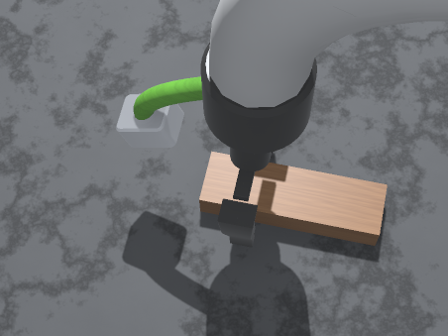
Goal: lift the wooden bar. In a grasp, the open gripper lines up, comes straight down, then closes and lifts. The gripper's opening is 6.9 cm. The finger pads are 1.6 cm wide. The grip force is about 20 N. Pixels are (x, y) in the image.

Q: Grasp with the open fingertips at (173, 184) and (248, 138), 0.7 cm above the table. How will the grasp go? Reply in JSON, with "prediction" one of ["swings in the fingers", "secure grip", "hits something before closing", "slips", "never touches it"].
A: {"prediction": "slips"}
